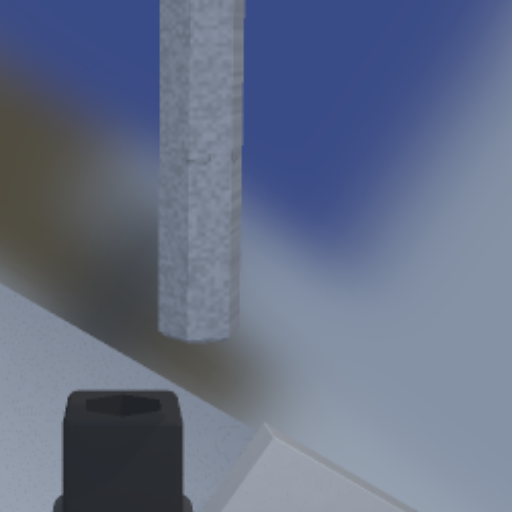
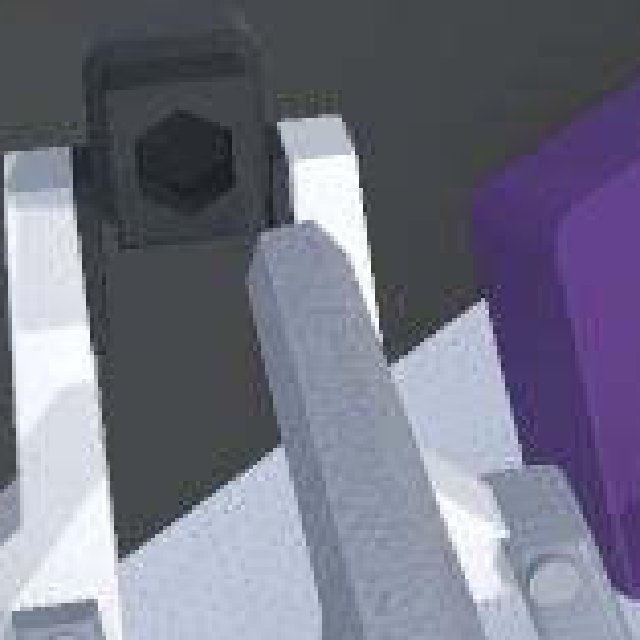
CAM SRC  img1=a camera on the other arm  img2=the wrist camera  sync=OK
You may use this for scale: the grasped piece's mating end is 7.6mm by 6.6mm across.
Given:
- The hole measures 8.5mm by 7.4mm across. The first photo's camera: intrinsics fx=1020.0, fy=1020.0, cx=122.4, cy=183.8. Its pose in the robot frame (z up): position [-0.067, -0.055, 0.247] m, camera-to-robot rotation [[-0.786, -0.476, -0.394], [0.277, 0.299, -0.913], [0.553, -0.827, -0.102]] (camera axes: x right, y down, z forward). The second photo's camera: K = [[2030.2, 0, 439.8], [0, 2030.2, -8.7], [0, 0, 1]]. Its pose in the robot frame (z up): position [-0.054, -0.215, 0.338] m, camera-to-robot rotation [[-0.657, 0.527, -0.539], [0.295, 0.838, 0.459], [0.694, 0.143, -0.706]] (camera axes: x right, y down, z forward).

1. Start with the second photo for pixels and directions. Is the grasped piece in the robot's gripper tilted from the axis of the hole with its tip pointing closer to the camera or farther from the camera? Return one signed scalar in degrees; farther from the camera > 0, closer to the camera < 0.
-5.9

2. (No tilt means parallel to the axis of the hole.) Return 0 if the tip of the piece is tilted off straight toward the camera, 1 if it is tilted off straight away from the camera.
0

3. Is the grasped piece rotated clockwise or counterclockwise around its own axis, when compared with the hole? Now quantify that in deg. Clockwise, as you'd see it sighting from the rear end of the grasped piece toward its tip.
20.0 degrees clockwise

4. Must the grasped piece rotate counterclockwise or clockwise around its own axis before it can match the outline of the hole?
Counterclockwise

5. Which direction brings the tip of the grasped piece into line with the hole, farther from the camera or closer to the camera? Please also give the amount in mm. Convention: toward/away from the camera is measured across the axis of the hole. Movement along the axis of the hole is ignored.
8 mm closer

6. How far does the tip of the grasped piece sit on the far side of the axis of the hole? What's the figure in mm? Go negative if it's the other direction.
8
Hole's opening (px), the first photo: [122, 404]
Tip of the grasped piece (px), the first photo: [199, 333]
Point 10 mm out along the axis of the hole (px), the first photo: [122, 303]
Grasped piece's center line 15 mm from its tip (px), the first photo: [200, 170]
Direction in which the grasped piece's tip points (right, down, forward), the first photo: [0.00, 0.99, 0.14]
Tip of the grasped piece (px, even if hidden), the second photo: [296, 264]
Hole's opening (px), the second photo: [184, 163]
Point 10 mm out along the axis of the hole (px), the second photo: [192, 197]
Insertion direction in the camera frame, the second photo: [-0.18, -0.16, 0.97]
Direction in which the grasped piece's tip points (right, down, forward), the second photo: [-0.18, -0.26, 0.95]
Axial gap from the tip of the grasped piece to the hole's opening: 8 mm
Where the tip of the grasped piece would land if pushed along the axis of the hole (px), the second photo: [284, 233]
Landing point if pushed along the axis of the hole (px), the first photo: [198, 422]

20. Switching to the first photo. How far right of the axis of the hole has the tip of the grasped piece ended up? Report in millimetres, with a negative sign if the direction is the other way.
7
